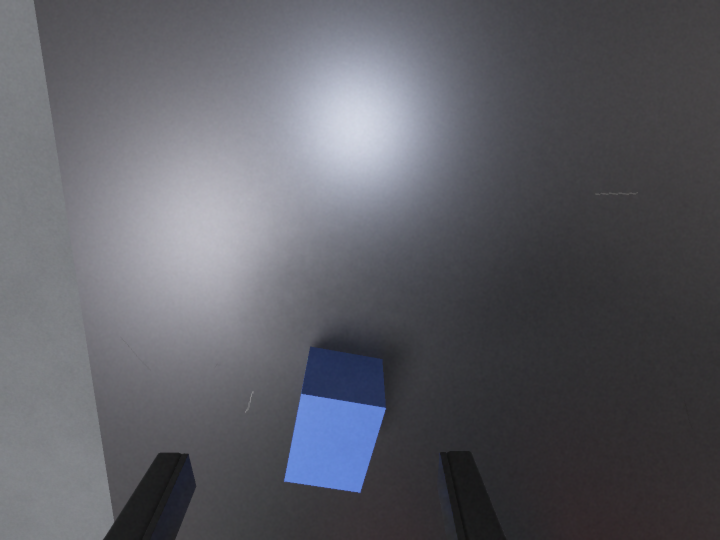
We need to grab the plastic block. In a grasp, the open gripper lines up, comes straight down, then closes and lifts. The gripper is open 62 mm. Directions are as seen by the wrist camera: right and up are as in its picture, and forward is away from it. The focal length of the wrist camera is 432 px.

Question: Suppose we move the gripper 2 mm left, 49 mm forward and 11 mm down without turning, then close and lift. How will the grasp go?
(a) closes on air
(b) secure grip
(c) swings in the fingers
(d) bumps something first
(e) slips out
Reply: b

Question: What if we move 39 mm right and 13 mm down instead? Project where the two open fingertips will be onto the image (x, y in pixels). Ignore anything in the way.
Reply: (347, 520) and (592, 519)

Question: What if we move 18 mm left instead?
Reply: (122, 469) and (366, 468)
